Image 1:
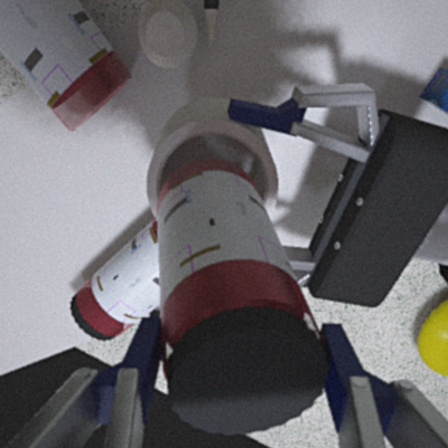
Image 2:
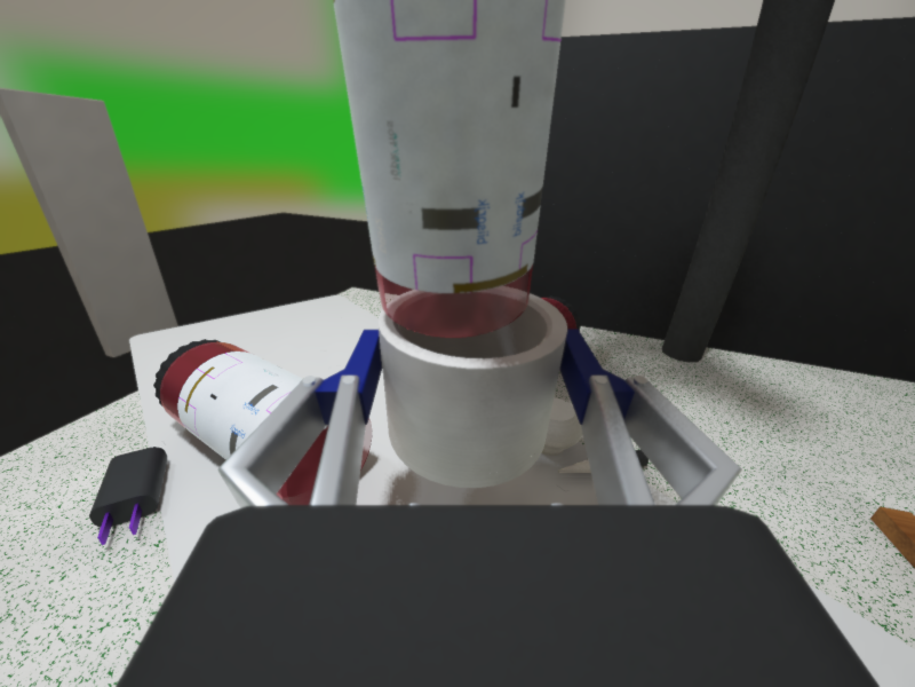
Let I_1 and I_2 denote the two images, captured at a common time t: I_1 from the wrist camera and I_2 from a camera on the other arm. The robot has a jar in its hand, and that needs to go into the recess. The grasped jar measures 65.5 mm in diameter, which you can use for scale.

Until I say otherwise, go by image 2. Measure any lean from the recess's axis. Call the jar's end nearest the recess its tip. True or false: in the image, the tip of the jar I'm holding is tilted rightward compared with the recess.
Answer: True

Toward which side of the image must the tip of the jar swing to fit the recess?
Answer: Left

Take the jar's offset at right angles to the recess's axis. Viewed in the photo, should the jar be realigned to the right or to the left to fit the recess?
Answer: Right

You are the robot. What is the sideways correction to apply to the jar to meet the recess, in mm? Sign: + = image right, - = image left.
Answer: +8.3 mm

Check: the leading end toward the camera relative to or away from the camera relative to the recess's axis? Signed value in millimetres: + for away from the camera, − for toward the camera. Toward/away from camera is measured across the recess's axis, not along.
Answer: +0.4

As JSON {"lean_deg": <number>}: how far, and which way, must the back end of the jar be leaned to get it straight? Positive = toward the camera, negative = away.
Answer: {"lean_deg": -7.0}

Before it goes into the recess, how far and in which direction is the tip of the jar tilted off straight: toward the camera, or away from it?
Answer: 7.0° away from the camera
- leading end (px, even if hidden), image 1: [208, 208]
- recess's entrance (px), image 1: [212, 191]
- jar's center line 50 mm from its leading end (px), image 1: [217, 249]
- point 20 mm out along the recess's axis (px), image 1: [212, 203]
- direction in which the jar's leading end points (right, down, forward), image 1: [-0.11, -0.67, 0.73]
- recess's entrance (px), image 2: [472, 316]
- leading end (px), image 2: [454, 297]
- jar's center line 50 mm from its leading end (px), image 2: [452, 179]
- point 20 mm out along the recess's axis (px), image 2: [474, 274]
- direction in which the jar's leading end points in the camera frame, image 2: [0.01, 0.80, 0.60]
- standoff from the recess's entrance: 8.9 mm
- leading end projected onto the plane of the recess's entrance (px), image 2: [454, 315]
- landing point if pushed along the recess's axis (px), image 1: [208, 202]
